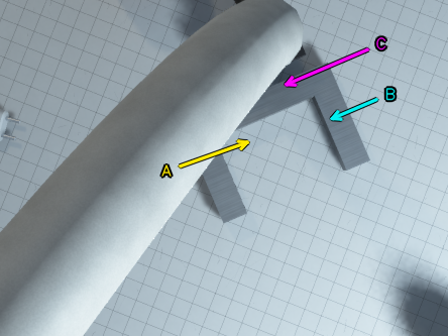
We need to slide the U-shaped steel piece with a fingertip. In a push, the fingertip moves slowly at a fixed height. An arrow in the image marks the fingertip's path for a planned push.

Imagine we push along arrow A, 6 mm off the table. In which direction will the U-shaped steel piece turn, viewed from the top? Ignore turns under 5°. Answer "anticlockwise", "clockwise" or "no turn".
no turn
